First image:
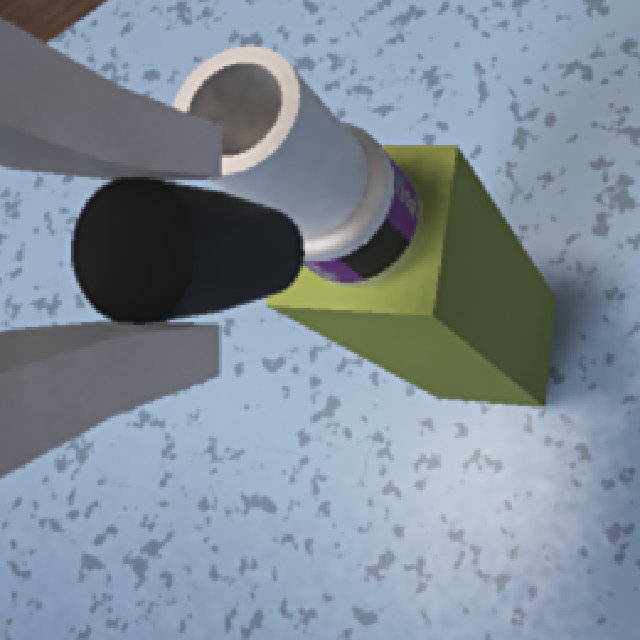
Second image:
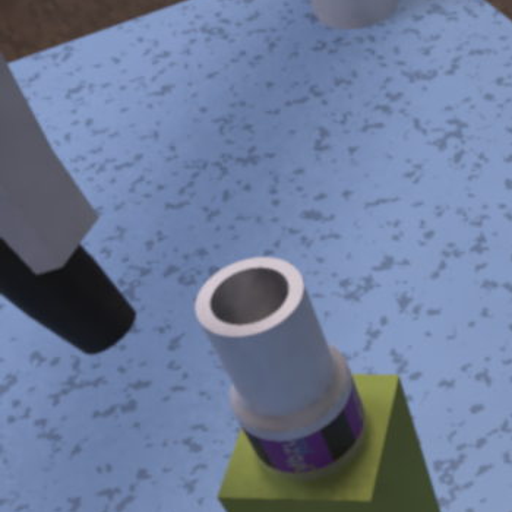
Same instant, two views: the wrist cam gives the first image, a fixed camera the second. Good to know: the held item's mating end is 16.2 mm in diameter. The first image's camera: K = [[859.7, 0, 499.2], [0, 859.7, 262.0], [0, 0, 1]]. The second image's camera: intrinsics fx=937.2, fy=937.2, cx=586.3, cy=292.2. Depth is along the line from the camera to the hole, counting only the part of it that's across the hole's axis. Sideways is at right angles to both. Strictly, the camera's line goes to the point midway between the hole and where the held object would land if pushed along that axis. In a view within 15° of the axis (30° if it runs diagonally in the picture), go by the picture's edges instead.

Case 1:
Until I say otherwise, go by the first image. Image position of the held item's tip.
[265, 252]

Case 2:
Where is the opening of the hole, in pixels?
[233, 108]

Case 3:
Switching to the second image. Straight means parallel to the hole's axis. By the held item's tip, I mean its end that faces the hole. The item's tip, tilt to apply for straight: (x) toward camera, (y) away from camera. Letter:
y

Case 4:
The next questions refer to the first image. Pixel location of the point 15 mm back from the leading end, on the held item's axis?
[201, 251]

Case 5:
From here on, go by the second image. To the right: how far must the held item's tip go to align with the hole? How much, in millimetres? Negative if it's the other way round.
27.9

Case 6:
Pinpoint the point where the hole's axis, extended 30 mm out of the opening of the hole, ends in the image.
[203, 192]

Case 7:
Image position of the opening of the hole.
[249, 295]

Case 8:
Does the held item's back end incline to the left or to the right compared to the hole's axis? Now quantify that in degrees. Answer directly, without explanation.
14° left

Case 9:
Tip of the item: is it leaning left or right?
Right.

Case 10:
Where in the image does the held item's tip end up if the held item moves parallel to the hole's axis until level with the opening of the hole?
[115, 340]

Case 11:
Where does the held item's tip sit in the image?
[108, 330]

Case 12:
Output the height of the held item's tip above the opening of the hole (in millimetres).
3.4

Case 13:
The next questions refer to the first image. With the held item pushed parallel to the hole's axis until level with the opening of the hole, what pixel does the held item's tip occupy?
[276, 259]

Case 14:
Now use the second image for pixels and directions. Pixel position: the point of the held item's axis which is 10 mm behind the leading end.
[74, 298]

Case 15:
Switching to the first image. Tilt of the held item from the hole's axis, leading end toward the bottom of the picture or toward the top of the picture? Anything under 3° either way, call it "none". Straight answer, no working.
Up

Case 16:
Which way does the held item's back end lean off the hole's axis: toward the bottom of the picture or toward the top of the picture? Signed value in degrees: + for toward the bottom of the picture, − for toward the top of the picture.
16

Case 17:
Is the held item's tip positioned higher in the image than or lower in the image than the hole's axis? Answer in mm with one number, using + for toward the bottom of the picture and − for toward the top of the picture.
14.1

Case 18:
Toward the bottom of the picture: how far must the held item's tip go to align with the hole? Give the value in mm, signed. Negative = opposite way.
-14.1
